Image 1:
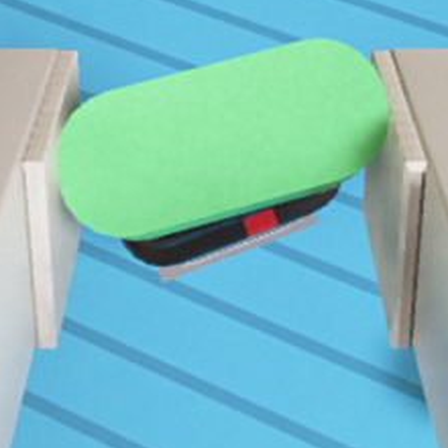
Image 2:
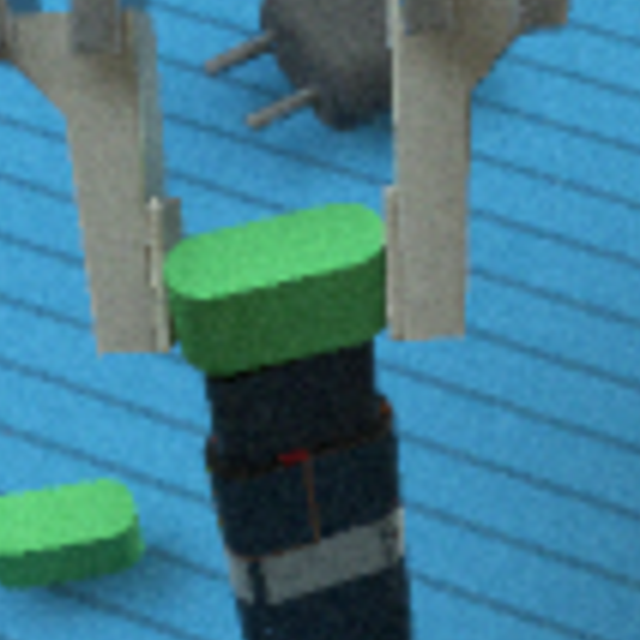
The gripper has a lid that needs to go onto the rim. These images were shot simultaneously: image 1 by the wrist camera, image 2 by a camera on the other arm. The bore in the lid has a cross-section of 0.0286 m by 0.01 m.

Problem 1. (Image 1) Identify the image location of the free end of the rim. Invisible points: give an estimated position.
(231, 177)
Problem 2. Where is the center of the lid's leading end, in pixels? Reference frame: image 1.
(223, 151)
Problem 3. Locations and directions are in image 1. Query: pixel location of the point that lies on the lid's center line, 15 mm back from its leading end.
(223, 135)
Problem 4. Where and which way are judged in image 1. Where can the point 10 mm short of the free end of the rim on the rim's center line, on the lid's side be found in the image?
(231, 169)
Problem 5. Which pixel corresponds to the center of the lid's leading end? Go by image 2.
(286, 328)
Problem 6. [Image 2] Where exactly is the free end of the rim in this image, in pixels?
(285, 345)
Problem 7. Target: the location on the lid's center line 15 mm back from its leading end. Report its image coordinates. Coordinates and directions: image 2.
(275, 254)
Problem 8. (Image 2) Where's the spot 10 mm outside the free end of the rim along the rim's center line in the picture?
(278, 298)
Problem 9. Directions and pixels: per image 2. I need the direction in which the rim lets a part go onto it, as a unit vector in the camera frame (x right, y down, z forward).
[0.10, 0.59, 0.80]
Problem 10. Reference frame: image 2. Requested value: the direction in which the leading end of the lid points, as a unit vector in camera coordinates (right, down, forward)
[0.10, 0.59, 0.80]
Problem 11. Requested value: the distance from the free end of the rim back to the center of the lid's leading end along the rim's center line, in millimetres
5.9 mm
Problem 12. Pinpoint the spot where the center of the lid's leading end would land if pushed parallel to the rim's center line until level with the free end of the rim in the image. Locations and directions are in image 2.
(290, 355)
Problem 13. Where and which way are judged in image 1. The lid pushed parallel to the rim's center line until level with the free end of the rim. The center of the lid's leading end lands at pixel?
(223, 157)
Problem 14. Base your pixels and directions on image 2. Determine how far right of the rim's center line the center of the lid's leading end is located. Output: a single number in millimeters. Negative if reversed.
0.5
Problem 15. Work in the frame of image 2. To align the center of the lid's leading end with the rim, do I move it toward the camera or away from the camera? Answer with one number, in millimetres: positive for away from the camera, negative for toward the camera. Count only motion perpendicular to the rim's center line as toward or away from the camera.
2.3
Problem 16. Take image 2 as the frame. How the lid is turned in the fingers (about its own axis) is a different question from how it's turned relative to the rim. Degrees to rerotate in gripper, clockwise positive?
+15°
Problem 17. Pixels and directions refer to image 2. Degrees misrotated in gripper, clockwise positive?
-15°
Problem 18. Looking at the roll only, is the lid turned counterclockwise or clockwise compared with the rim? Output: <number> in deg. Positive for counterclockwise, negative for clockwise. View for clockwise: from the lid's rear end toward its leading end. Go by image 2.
-5
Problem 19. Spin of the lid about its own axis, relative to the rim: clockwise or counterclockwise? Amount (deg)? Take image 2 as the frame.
clockwise, 5 degrees
